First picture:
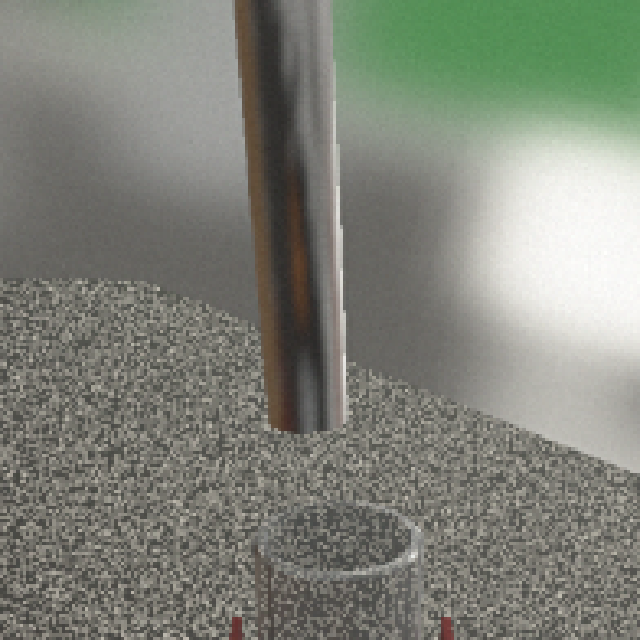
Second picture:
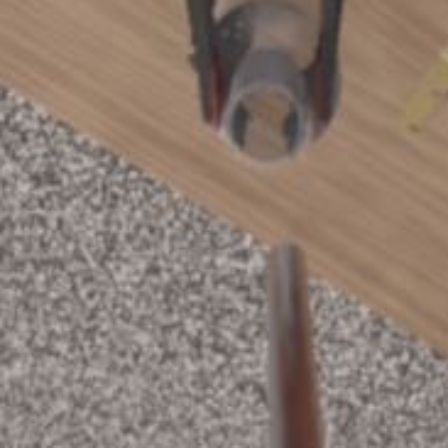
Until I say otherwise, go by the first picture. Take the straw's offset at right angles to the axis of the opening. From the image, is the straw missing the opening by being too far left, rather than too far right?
Yes
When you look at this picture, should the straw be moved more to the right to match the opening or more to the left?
right
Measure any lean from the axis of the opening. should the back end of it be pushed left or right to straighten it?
right
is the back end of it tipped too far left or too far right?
left
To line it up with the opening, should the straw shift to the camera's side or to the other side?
the camera's side
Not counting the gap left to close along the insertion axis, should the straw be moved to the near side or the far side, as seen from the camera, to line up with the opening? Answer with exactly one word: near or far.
near
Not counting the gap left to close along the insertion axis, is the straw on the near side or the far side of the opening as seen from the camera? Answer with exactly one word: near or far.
far
